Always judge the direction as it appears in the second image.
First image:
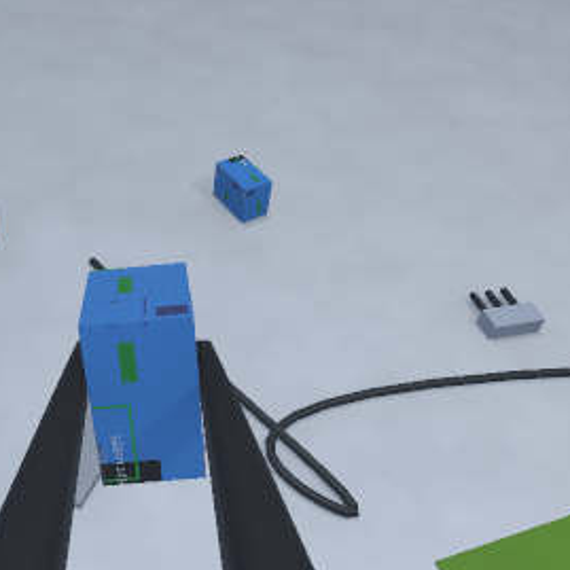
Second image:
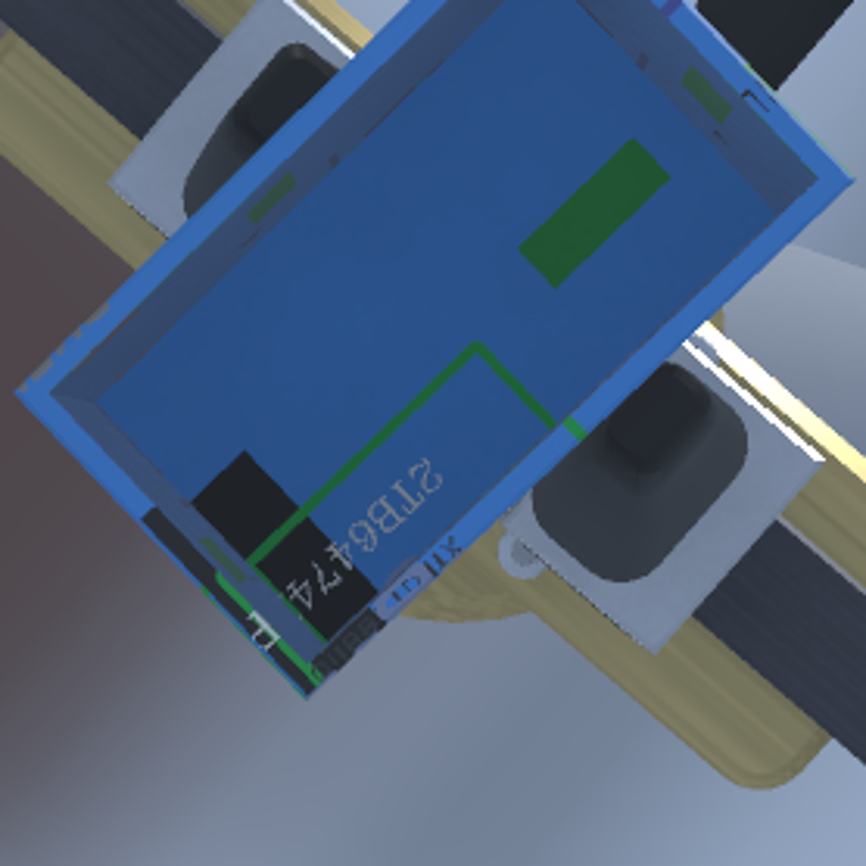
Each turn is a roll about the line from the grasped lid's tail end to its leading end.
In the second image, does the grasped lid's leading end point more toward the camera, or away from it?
Toward
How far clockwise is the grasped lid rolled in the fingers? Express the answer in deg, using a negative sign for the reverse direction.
6
